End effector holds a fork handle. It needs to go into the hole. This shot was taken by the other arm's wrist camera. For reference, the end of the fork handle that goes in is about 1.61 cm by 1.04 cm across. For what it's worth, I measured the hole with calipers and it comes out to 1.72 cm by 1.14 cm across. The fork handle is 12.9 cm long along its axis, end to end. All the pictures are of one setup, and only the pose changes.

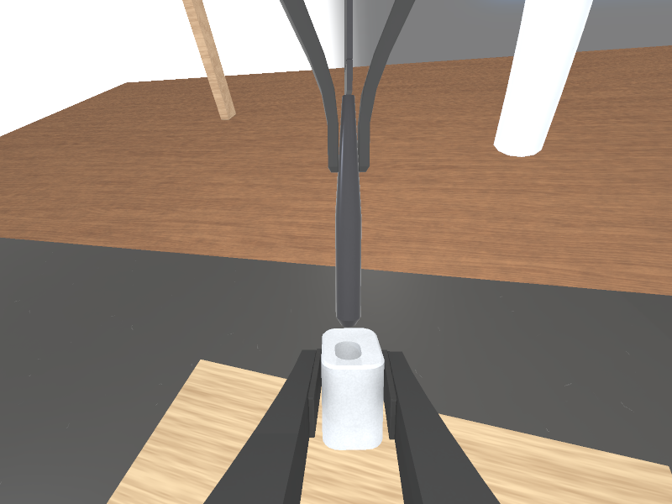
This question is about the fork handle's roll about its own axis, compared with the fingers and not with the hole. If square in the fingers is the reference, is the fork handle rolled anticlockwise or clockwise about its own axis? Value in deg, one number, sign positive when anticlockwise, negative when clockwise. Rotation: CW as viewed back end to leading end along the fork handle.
0
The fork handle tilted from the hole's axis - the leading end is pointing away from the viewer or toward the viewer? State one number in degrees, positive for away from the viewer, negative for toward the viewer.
0
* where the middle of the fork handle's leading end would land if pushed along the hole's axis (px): (347, 350)

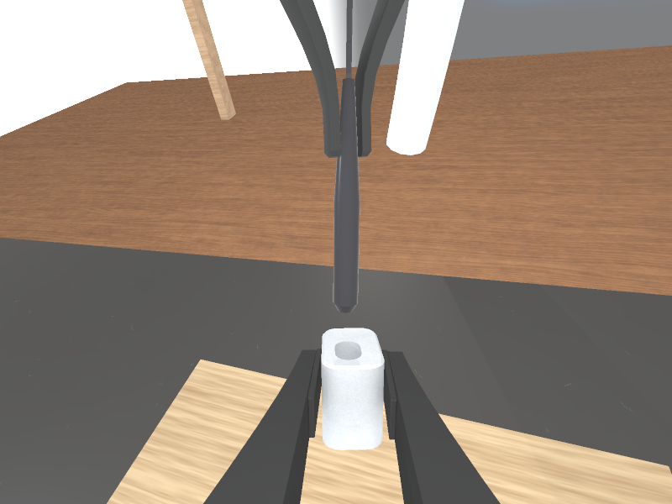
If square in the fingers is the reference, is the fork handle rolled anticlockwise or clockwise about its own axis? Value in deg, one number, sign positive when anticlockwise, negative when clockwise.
-22
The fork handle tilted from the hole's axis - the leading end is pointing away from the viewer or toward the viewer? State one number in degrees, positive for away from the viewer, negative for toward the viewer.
0
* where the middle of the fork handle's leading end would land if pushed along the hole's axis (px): (345, 348)

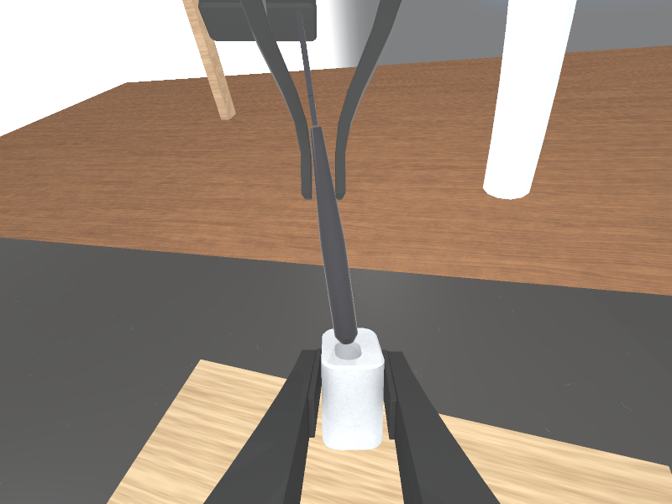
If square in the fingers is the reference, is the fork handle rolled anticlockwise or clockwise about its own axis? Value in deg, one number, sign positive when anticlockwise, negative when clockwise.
0
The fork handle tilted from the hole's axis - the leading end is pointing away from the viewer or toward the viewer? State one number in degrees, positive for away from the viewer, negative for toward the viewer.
1
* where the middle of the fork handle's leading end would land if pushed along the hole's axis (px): (347, 345)

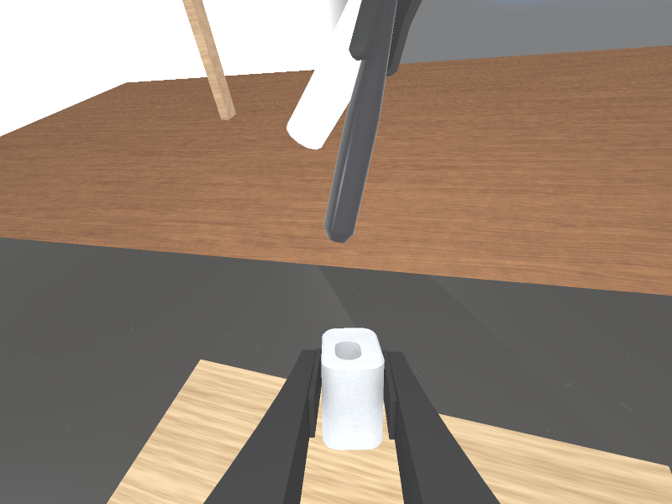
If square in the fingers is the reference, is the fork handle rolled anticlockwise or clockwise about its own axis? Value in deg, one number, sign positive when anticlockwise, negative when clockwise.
-25
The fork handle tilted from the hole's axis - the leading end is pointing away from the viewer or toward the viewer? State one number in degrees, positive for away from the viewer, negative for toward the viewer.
1
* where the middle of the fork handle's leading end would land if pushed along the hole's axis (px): (336, 356)

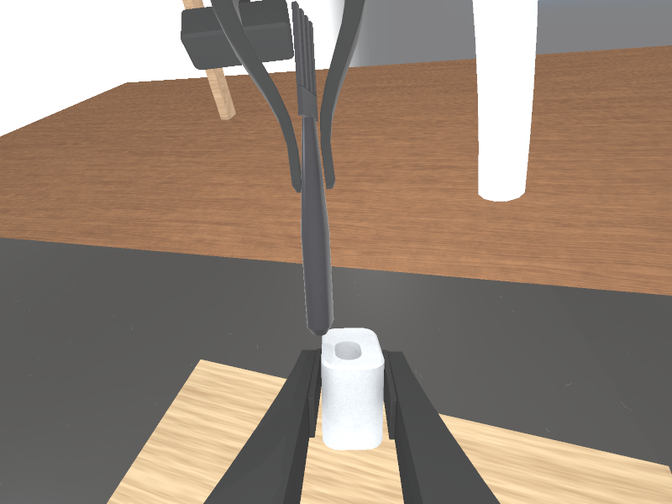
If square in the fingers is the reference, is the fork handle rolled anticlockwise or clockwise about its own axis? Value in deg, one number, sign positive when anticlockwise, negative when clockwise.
-16
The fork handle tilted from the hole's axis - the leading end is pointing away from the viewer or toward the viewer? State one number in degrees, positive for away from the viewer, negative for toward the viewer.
0
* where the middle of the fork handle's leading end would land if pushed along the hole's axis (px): (321, 343)

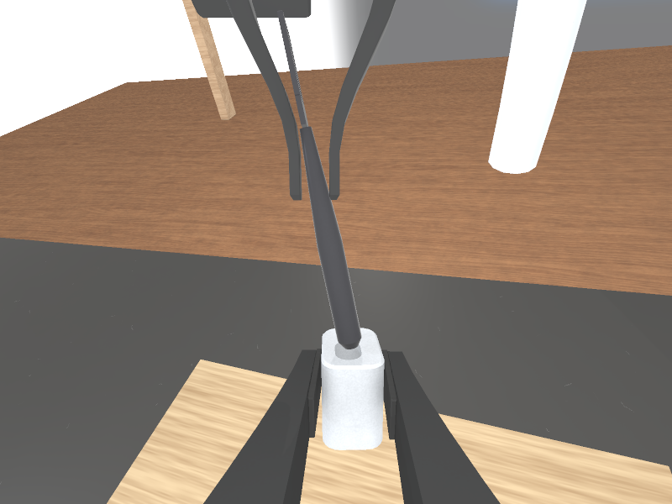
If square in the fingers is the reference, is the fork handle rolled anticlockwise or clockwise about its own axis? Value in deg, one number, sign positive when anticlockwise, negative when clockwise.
0
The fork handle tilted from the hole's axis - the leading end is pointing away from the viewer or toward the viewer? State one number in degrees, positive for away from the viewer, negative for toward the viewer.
-1
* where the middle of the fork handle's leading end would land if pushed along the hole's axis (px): (351, 351)

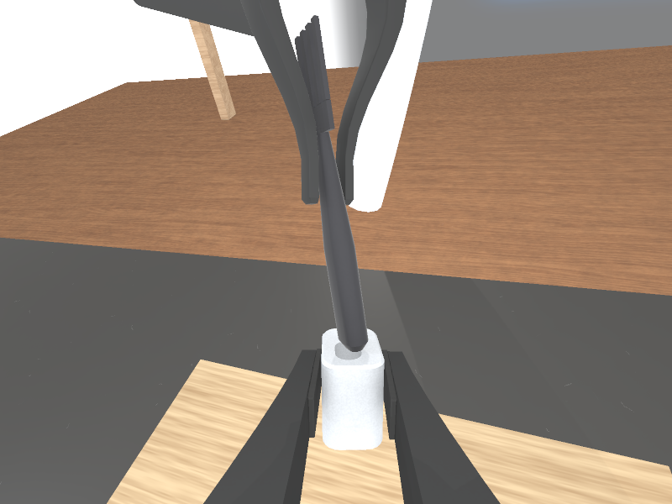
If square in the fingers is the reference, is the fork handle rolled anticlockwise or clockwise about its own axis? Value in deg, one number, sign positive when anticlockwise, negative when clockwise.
0
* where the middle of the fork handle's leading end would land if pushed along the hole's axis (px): (354, 348)

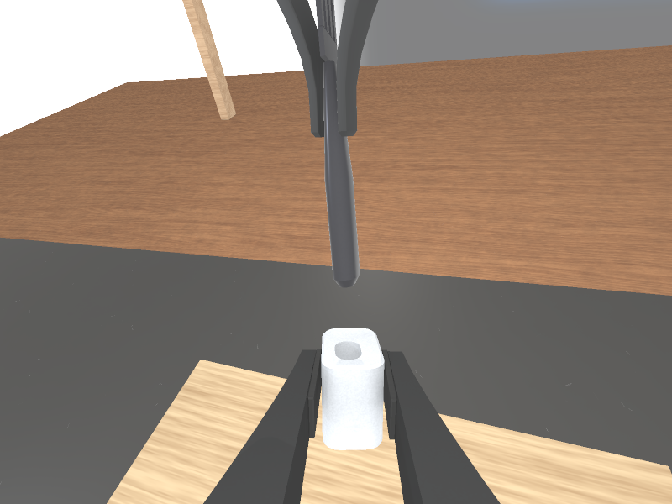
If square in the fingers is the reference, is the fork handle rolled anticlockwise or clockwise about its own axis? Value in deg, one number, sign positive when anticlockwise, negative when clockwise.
18
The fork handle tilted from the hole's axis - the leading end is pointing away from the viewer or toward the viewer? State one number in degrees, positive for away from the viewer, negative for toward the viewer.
-1
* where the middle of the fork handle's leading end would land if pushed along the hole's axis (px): (347, 342)
